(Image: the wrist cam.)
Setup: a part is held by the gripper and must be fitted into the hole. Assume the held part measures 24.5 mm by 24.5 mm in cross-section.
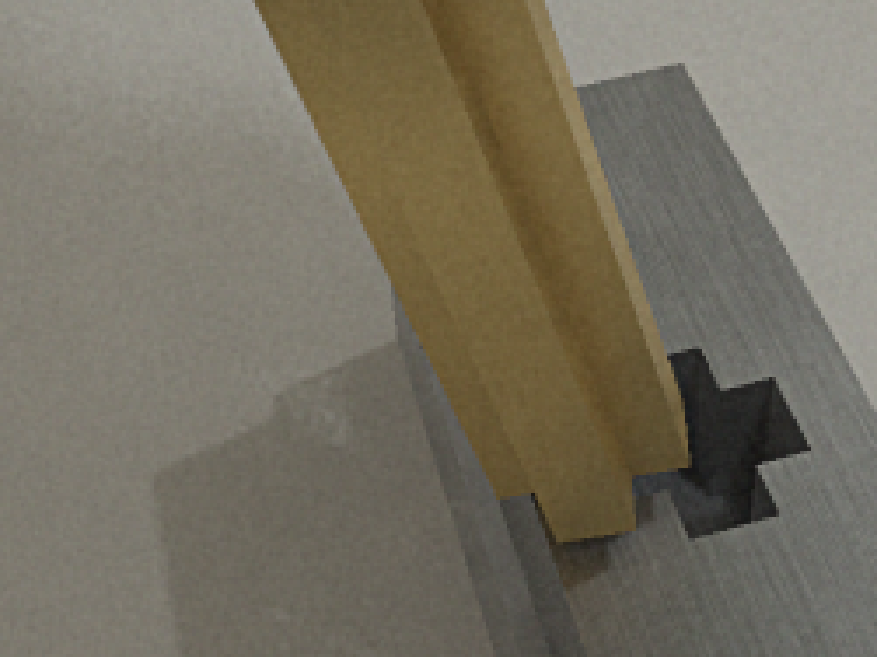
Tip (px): [590, 449]
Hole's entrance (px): [695, 438]
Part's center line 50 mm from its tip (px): [481, 187]
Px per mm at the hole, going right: 7.9
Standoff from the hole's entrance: 3.1 mm
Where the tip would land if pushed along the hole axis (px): [590, 463]

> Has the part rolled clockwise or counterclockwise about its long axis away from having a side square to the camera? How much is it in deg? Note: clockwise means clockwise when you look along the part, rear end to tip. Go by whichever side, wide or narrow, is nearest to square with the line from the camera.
Clockwise, 16°

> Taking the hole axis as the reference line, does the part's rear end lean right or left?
Left

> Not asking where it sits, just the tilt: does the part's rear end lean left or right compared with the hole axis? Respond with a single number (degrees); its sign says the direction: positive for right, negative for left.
-14

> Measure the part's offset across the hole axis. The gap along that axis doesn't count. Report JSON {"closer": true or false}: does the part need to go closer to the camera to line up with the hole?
{"closer": false}

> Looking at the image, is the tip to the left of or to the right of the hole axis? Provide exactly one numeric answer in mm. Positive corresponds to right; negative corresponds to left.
-13.1

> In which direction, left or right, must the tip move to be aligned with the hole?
Right

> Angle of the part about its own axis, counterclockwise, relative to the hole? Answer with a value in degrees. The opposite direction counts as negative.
-15
